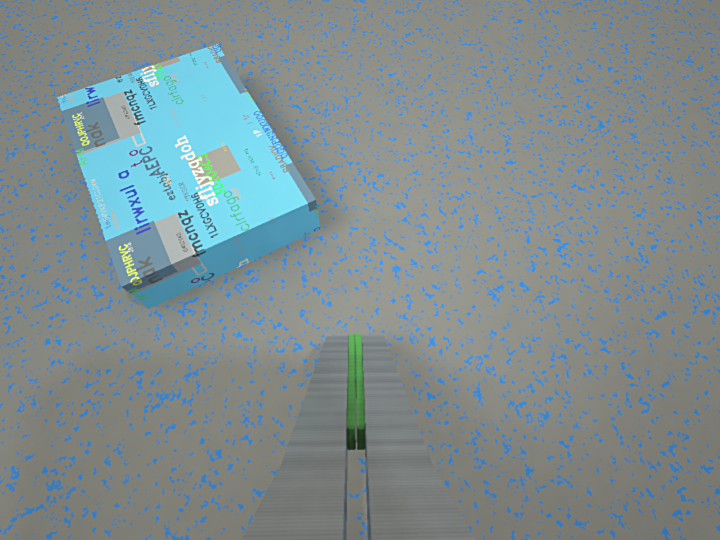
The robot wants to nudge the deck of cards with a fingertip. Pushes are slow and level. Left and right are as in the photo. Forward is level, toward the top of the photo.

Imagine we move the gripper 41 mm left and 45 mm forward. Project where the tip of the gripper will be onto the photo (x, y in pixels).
[230, 208]

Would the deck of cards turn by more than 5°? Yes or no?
No
